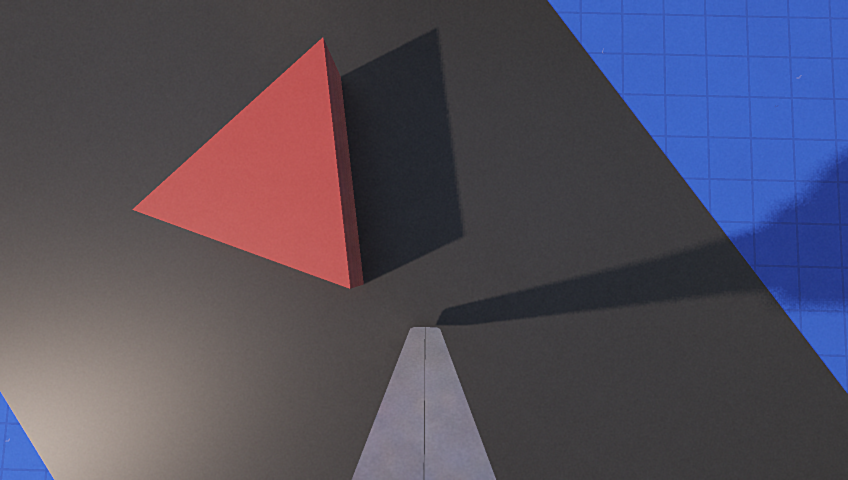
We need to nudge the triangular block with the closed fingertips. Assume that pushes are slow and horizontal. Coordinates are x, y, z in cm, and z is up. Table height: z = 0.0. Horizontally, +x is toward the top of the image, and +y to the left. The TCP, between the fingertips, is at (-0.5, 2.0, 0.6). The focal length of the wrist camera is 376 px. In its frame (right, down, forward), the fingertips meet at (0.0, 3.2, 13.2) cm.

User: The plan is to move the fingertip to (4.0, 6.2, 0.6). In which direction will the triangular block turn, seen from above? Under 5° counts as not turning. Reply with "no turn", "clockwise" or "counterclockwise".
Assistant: clockwise
